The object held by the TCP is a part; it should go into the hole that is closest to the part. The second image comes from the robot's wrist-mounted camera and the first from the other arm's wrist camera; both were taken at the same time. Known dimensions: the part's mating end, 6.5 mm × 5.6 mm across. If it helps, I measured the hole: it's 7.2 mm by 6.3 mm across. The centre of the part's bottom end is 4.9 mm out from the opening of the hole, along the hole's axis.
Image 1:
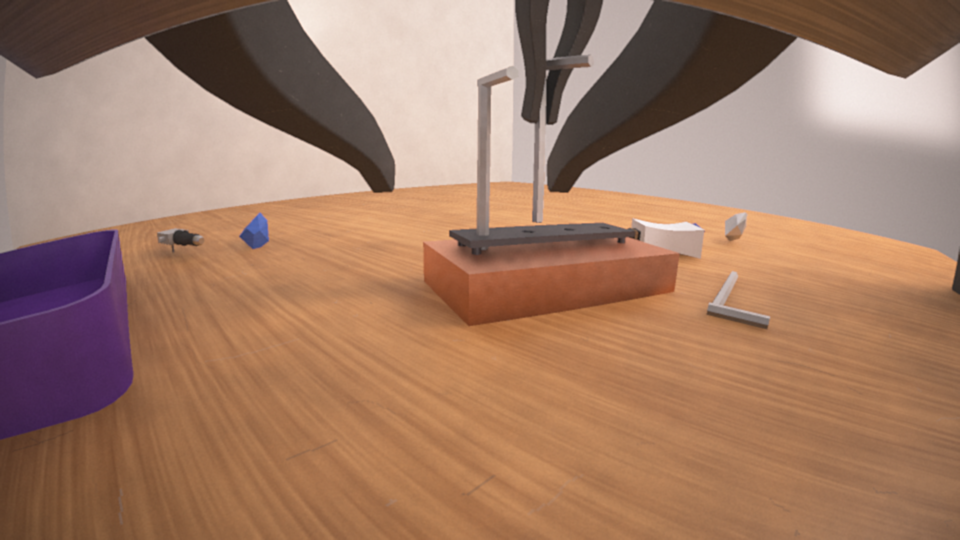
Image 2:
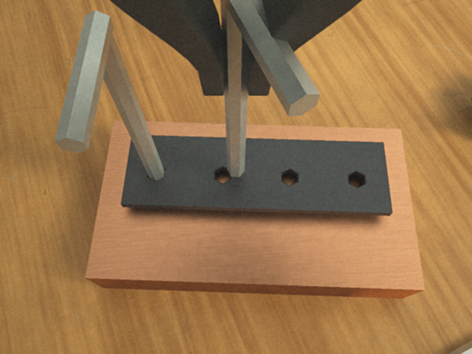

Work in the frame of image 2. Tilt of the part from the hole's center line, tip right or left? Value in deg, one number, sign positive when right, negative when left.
0
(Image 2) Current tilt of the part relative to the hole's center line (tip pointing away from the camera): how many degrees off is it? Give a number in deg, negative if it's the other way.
0
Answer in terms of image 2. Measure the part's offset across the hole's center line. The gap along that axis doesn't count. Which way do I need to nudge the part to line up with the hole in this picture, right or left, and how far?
Left, 5.2 mm
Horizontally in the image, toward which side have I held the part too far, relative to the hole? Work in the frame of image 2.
The right.
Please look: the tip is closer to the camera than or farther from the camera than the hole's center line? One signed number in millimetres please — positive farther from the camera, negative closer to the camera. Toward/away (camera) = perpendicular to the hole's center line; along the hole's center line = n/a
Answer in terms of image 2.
-0.7
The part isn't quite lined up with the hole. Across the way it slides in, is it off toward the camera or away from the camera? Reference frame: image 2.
toward
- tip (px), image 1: (537, 222)
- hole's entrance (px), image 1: (528, 231)
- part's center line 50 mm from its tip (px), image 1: (540, 128)
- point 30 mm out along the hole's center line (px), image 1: (530, 175)
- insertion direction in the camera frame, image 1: [-0.01, 0.96, 0.28]
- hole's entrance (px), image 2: (222, 174)
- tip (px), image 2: (235, 170)
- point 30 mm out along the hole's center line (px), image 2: (220, 137)
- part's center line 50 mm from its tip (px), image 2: (235, 93)
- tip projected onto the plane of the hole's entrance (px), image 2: (235, 175)
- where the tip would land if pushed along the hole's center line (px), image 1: (536, 231)
